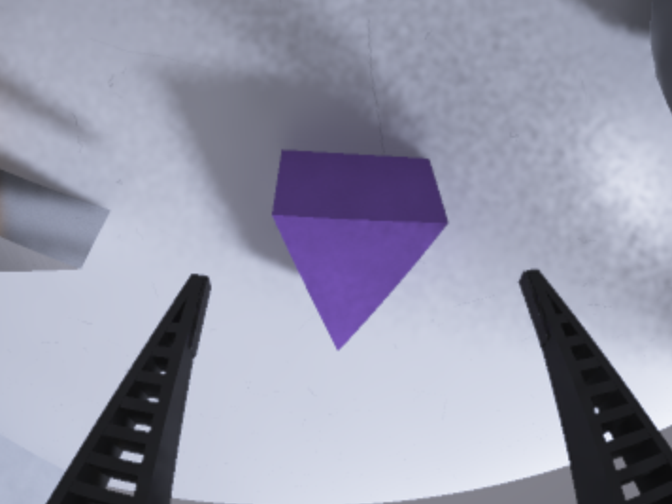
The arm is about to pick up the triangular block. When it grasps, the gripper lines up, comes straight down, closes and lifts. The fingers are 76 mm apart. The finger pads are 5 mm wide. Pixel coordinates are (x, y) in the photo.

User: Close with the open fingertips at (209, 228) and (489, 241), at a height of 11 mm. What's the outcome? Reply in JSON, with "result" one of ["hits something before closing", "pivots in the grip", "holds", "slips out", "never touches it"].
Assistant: {"result": "holds"}
